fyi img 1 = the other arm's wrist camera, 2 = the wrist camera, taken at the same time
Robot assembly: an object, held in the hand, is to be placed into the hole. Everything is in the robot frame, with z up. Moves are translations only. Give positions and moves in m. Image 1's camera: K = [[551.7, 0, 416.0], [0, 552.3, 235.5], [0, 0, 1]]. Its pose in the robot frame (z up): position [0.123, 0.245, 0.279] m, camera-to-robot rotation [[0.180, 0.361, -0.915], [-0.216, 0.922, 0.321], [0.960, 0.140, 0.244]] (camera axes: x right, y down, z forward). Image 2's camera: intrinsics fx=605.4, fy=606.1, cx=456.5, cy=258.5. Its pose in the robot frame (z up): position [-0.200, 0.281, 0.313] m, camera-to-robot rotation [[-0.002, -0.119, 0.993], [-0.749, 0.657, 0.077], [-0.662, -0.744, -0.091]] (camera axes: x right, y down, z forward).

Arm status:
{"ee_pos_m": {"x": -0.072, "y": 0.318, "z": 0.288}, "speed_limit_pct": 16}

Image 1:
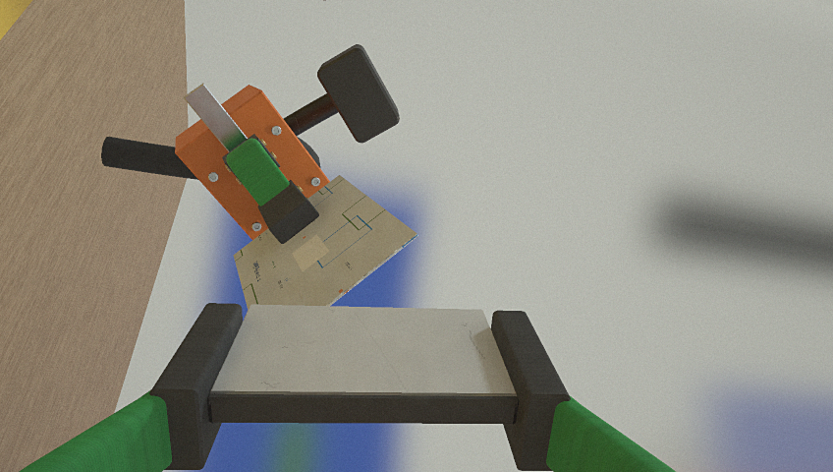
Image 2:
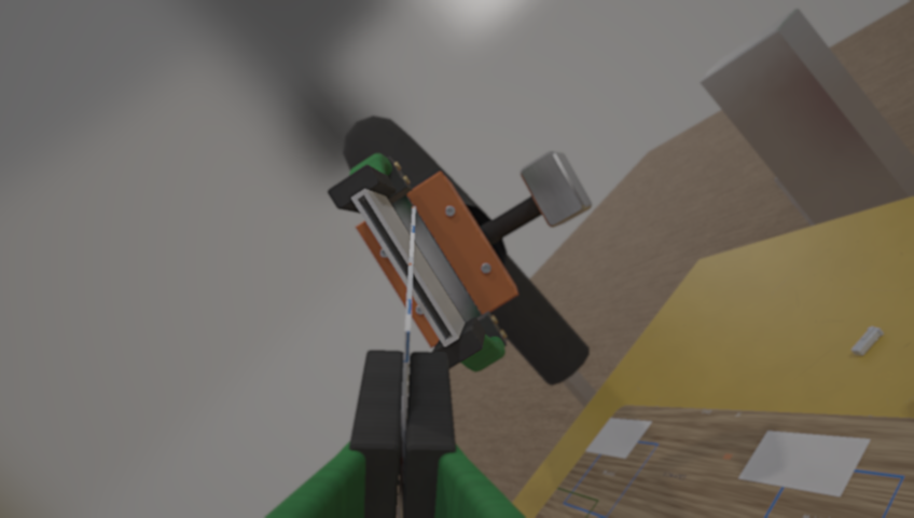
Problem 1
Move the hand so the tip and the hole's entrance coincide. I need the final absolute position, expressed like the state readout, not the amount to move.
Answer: {"x": -0.059, "y": 0.317, "z": 0.294}
